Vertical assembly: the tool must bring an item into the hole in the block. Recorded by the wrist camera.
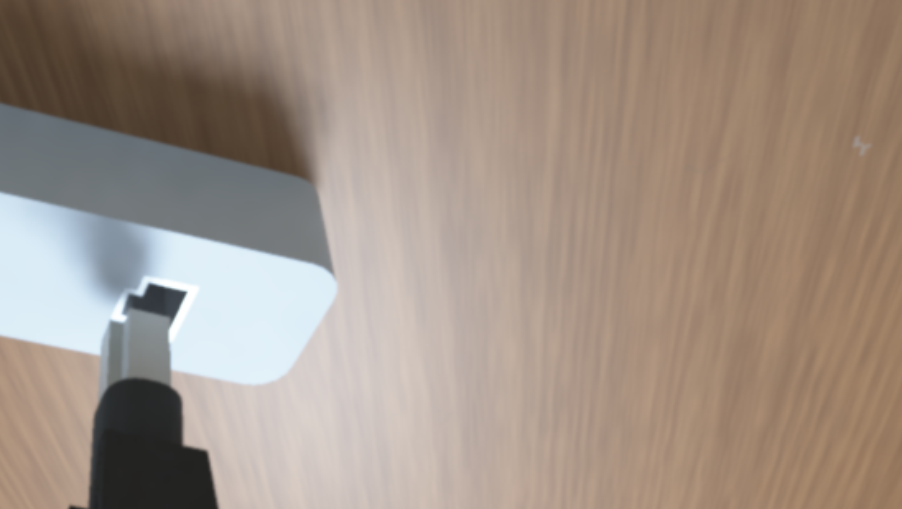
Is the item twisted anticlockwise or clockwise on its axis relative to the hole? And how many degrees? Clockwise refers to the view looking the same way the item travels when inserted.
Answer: 0°
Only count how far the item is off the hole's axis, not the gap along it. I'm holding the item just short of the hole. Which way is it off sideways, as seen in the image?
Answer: Left.
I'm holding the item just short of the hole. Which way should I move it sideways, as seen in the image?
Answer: Right.
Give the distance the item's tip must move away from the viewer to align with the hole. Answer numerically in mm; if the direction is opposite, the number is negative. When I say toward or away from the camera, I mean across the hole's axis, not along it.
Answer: +0.7
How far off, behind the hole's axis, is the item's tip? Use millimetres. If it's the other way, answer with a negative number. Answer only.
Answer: -0.7
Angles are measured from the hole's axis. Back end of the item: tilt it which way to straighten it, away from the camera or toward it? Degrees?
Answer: Away from the camera, 2°
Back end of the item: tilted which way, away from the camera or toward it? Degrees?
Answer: Toward the camera, 2°
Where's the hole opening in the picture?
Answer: [157, 311]
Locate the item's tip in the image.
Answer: [138, 336]
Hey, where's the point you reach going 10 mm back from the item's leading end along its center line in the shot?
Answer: [138, 384]
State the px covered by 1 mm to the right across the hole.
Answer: 6.1
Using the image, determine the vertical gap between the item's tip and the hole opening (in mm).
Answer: 6.2
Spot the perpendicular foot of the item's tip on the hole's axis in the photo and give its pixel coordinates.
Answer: [158, 339]
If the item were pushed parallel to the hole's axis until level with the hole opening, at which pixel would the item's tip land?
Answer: [138, 308]
